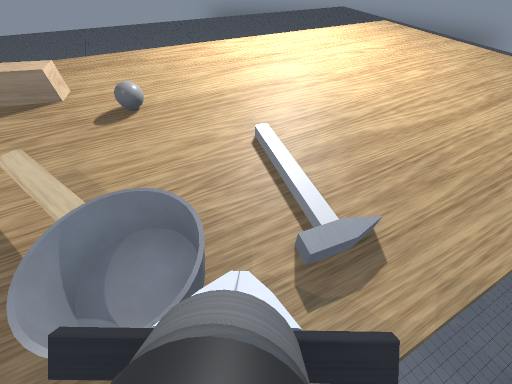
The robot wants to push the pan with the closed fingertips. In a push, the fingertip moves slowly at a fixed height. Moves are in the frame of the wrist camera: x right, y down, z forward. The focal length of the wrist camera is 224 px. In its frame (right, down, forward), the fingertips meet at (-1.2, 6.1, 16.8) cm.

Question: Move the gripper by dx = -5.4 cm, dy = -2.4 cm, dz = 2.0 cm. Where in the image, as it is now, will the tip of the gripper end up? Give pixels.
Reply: (176, 236)

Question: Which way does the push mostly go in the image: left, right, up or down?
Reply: left

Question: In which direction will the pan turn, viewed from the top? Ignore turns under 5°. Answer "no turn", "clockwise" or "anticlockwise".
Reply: anticlockwise

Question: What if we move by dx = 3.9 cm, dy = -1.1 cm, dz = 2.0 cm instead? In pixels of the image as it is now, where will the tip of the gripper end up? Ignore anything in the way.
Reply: (288, 251)

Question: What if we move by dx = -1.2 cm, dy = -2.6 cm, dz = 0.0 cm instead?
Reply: (223, 239)
